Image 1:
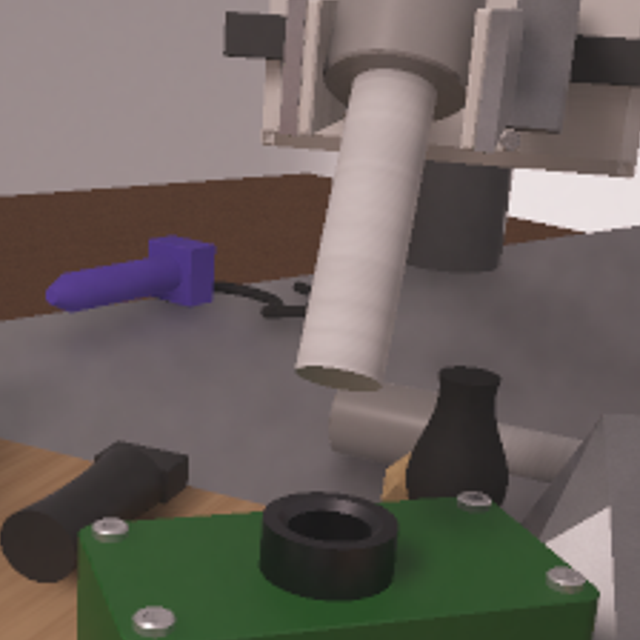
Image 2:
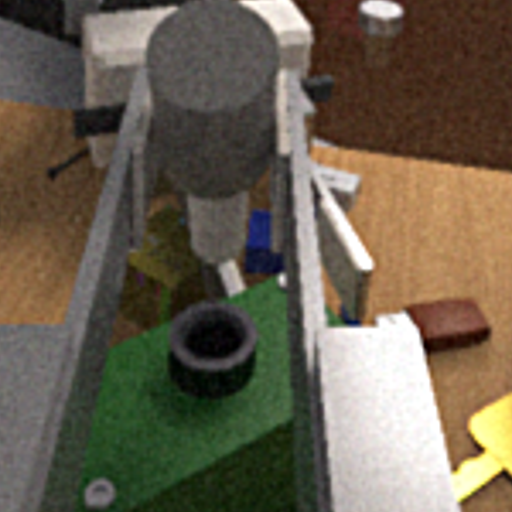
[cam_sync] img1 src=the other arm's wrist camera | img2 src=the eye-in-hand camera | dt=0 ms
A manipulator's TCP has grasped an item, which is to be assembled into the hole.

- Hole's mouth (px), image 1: (330, 519)
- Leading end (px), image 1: (338, 379)
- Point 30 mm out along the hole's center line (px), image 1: (346, 350)
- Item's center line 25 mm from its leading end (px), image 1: (366, 233)
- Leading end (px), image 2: (218, 236)
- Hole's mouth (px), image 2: (213, 333)
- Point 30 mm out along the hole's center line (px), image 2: (218, 236)
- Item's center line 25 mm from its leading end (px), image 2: (217, 195)
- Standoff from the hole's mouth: 26 mm
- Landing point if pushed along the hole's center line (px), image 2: (214, 320)
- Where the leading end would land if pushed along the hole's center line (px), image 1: (324, 529)
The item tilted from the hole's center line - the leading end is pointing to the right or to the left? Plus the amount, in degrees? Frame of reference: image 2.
2° right
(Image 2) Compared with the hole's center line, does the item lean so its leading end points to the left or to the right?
Right
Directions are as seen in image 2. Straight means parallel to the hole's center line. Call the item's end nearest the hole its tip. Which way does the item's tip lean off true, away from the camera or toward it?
Away
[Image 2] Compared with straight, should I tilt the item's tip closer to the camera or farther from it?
Closer to the camera.
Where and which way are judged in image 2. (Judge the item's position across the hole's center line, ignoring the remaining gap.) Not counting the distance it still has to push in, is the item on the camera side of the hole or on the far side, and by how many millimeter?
On the far side, 5 mm.
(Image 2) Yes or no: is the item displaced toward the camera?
No
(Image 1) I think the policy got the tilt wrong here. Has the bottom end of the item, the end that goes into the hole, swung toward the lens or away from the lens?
toward
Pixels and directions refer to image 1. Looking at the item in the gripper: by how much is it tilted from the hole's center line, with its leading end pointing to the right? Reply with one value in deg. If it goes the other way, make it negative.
-6
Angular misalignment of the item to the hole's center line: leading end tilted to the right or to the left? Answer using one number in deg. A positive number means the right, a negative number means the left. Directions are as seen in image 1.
-6
